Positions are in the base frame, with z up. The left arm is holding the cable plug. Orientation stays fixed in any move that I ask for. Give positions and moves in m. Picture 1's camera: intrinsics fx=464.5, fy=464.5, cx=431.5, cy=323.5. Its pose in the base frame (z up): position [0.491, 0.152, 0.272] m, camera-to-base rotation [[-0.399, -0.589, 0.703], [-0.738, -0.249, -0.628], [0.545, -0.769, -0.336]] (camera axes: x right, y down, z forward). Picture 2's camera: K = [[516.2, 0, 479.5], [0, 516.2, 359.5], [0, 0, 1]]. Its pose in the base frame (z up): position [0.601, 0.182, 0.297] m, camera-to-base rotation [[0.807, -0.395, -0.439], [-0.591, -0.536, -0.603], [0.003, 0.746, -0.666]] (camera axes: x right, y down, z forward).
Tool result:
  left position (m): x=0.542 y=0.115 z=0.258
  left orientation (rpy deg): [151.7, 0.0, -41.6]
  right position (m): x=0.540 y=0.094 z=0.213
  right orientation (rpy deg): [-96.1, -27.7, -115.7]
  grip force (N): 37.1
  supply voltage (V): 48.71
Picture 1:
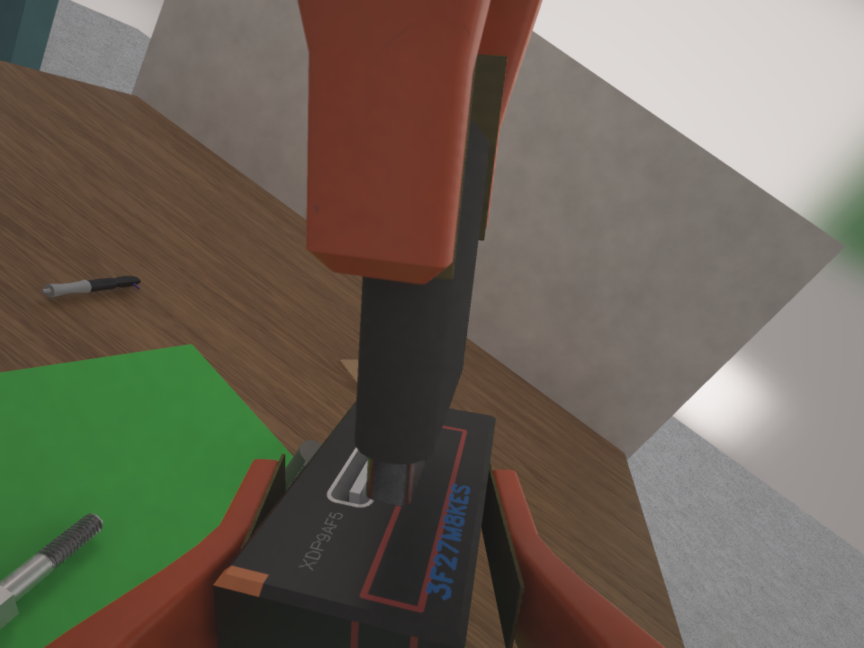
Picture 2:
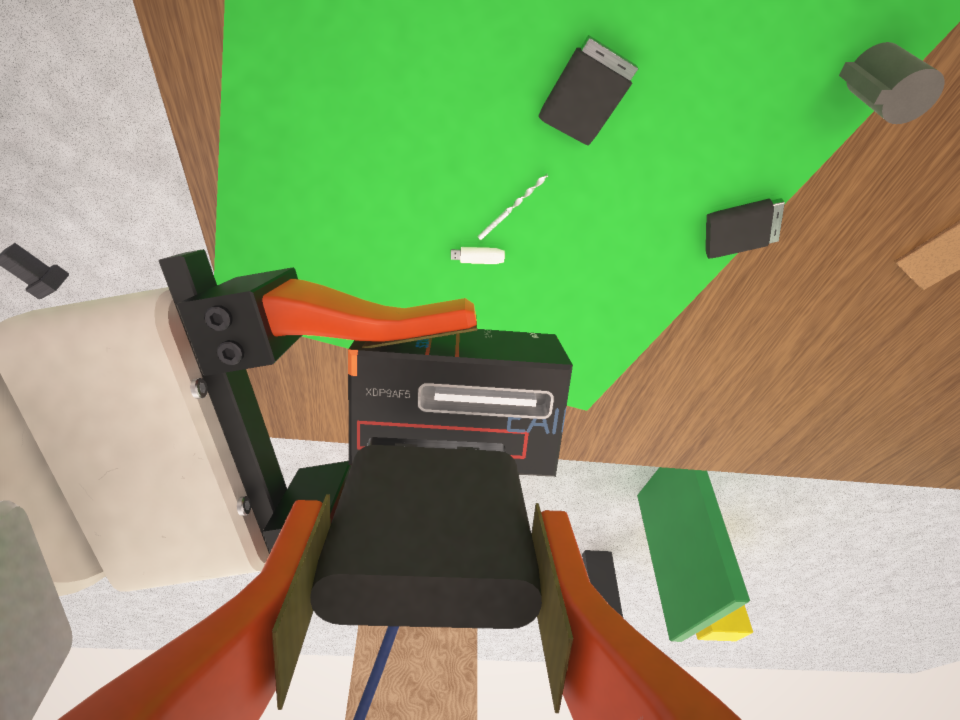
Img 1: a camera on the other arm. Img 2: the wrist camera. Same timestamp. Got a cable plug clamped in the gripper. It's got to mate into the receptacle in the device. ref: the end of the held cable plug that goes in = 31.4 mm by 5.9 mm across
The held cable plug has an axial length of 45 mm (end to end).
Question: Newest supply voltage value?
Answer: 48.71 V

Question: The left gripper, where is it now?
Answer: x=0.542 y=0.115 z=0.258

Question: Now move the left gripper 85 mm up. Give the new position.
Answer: x=0.542 y=0.115 z=0.343
